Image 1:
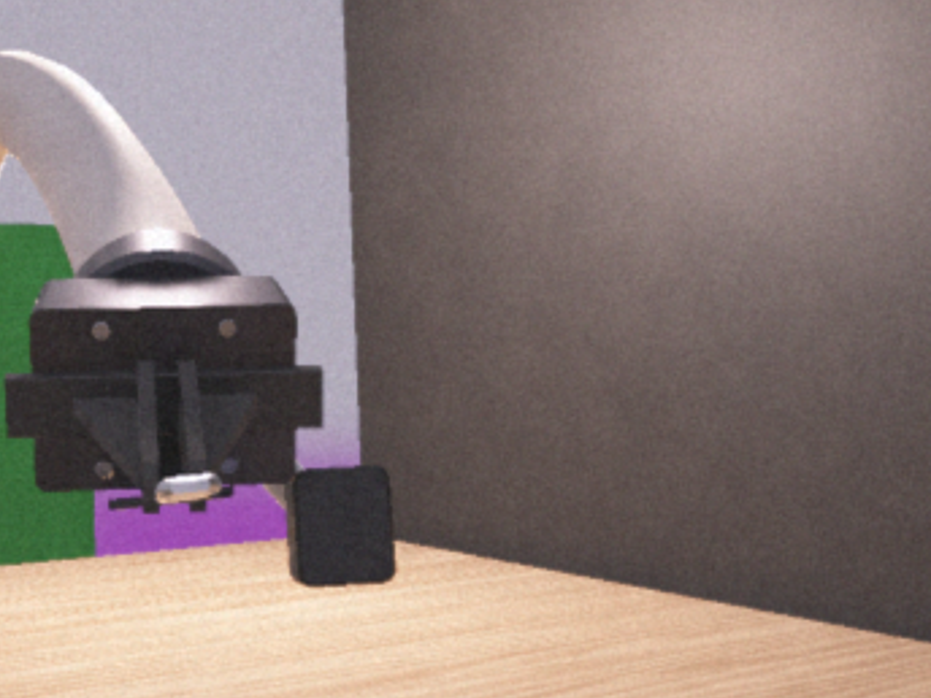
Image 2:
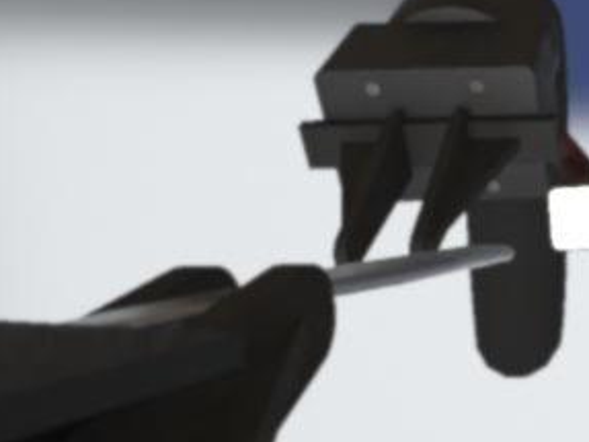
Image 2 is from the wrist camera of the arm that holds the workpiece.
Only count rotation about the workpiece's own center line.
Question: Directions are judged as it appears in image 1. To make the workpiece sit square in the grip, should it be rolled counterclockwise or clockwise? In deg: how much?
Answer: clockwise, 4°
